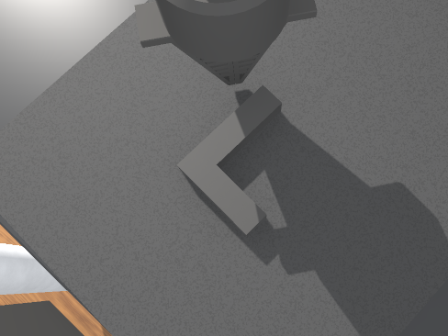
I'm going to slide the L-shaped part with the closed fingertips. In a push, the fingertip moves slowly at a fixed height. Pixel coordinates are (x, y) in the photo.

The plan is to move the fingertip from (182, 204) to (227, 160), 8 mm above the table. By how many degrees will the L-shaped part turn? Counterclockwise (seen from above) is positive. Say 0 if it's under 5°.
0
